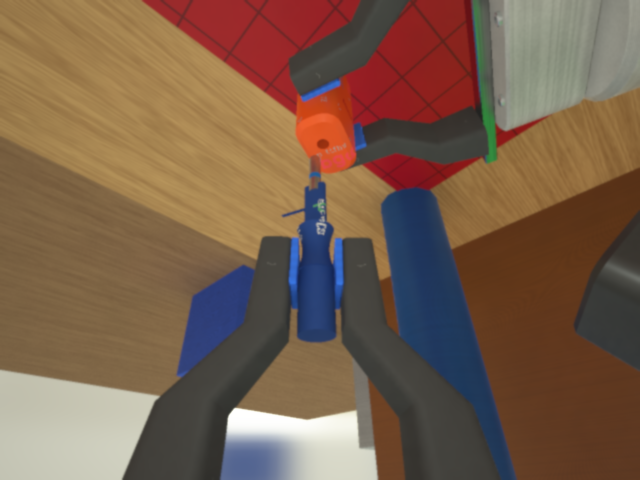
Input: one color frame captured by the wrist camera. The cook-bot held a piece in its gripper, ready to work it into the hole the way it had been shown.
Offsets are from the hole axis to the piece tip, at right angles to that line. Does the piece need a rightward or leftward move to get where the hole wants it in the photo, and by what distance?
Rightward, 3.3 mm
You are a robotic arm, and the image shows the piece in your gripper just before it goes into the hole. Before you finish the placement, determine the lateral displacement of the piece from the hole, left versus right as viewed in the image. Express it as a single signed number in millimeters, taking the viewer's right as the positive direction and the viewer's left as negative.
-3.3 mm
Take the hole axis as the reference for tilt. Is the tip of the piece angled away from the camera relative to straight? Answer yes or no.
no
